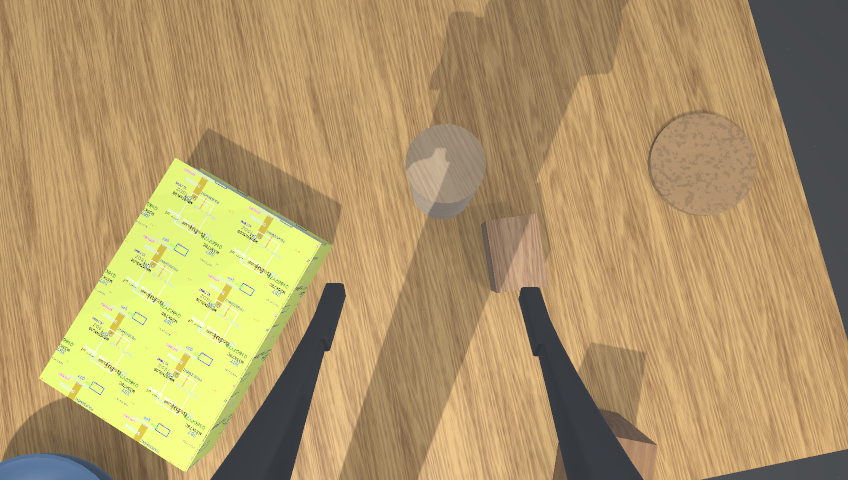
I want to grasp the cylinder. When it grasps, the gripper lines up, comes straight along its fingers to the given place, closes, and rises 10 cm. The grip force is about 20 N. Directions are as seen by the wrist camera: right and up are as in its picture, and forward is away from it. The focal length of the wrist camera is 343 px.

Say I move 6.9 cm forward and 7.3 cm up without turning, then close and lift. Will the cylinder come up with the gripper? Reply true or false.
true

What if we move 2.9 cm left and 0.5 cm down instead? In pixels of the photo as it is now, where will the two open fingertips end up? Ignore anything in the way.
[282, 299] and [455, 303]

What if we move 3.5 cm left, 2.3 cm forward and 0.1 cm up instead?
[288, 282] and [439, 285]

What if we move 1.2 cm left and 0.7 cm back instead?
[314, 292] and [497, 295]

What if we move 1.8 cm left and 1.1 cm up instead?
[306, 264] and [480, 268]
